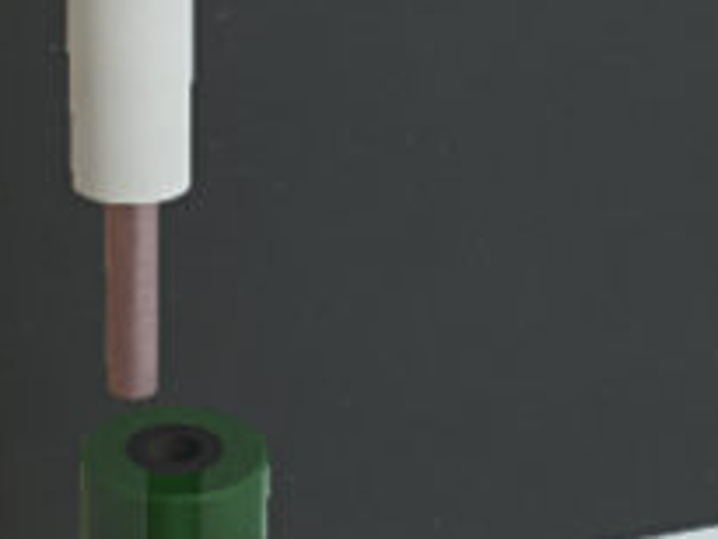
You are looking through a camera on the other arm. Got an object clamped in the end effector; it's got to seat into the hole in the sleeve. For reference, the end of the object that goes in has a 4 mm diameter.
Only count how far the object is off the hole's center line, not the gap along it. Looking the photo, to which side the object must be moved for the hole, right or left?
Right
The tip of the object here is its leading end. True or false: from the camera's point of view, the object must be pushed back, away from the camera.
False
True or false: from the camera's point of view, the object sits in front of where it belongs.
False
